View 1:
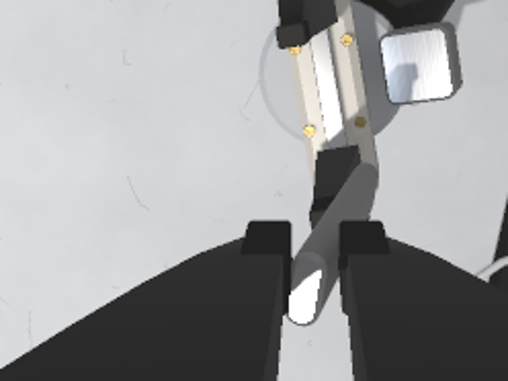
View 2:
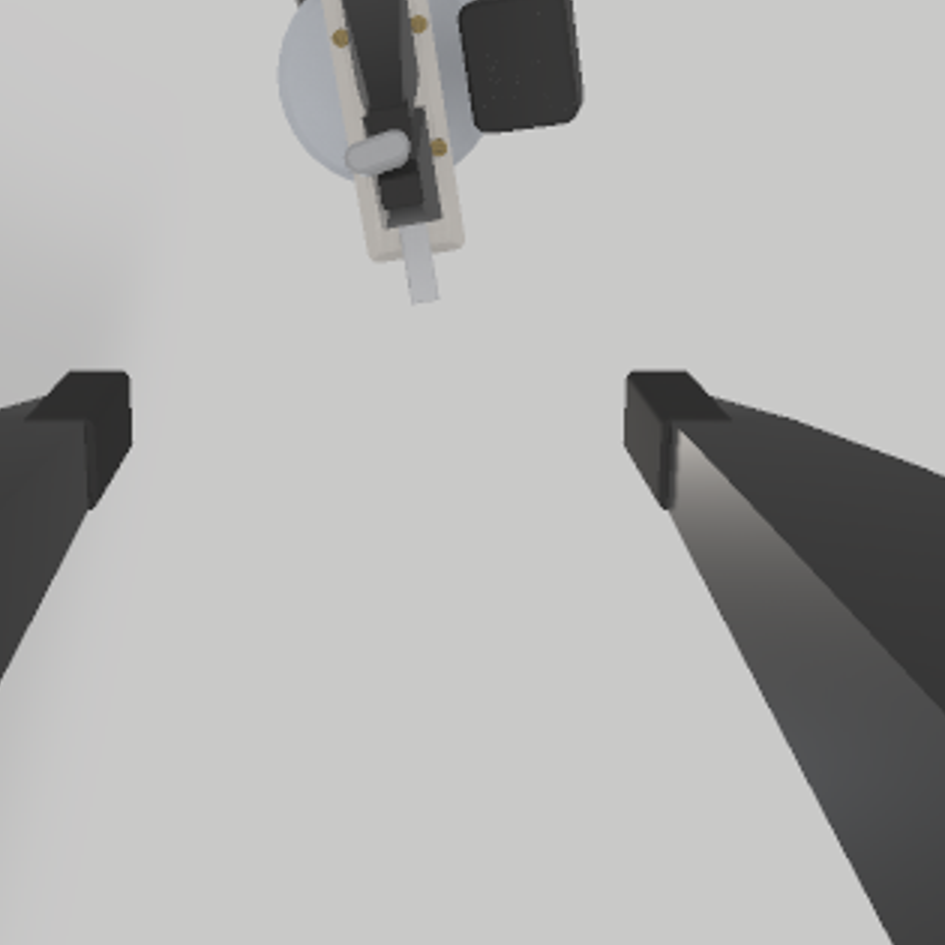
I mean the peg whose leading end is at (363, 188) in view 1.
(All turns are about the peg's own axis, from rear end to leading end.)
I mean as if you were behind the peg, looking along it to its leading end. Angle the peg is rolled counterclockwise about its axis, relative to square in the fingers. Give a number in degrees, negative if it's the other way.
-9
